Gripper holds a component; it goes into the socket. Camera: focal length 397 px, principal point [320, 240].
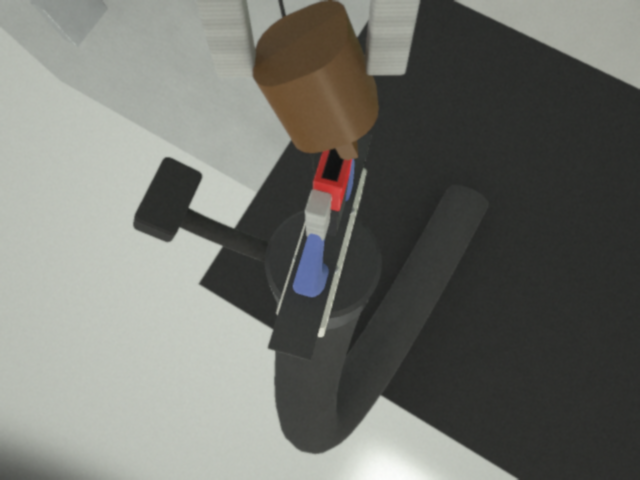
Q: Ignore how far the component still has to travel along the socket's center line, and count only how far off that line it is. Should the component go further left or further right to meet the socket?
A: left
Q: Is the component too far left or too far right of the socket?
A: right
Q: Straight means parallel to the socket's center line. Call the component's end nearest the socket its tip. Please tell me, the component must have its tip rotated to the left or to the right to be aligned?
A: To the left.
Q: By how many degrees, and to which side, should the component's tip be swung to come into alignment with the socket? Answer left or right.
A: 24 degrees, left
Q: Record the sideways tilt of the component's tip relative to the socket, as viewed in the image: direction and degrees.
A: Right, 24°
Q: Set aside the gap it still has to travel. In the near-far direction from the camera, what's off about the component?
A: It's too near the camera.
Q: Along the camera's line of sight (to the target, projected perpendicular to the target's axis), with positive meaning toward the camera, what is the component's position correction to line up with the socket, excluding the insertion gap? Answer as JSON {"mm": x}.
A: {"mm": -0.9}
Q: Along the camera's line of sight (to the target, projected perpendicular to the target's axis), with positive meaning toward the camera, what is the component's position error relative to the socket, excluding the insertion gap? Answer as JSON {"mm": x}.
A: {"mm": 0.9}
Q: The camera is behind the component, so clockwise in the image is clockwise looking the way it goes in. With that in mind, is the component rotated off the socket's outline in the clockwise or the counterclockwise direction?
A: It's rotated off in the counterclockwise direction.
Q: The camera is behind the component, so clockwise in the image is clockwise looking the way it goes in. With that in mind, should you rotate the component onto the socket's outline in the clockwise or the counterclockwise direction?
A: Rotate it in the clockwise direction.
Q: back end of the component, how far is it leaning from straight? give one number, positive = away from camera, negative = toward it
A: +6°
